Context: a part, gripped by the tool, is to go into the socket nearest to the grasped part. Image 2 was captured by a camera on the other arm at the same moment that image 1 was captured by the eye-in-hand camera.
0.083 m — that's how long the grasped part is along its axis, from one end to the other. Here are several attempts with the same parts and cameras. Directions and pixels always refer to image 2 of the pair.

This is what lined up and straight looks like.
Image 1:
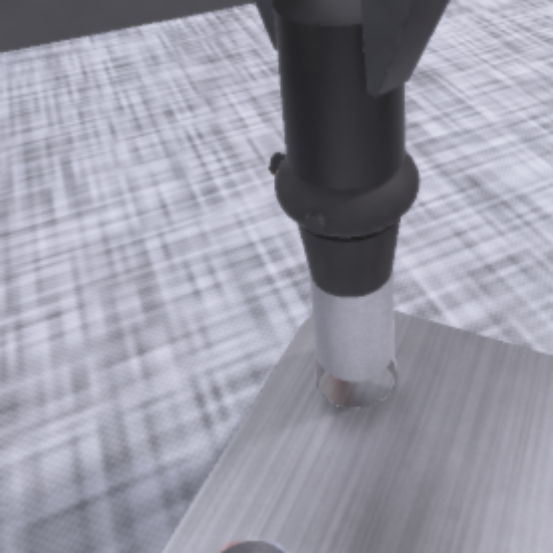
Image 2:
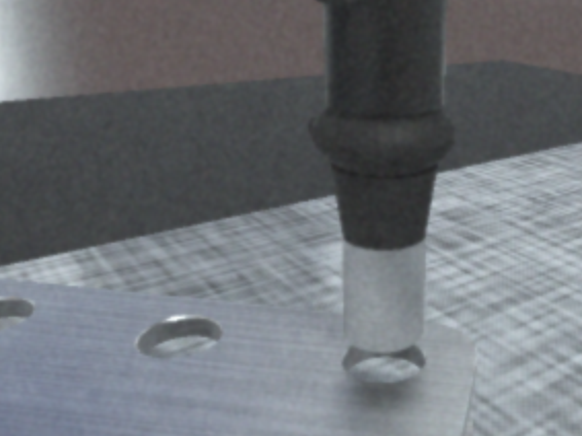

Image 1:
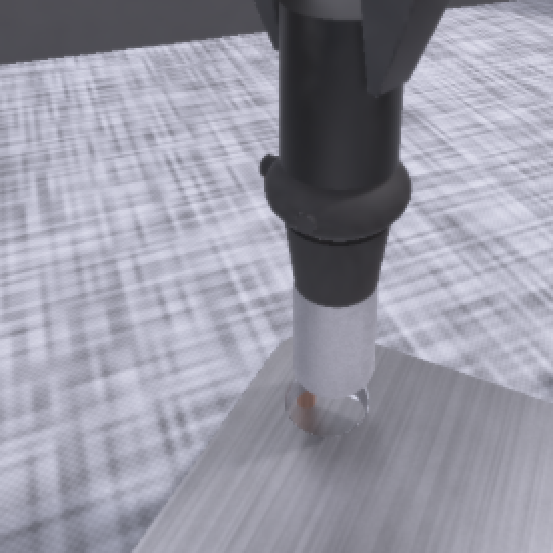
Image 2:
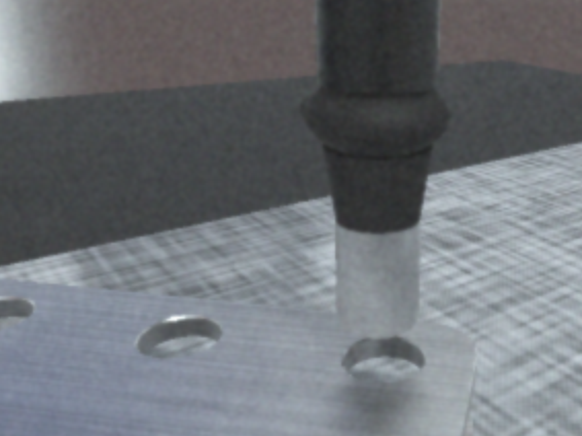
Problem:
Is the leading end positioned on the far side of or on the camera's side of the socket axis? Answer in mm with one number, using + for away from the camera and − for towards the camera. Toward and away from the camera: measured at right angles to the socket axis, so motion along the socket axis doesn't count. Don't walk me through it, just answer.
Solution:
-1.4
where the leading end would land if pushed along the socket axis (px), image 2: x=378, y=361
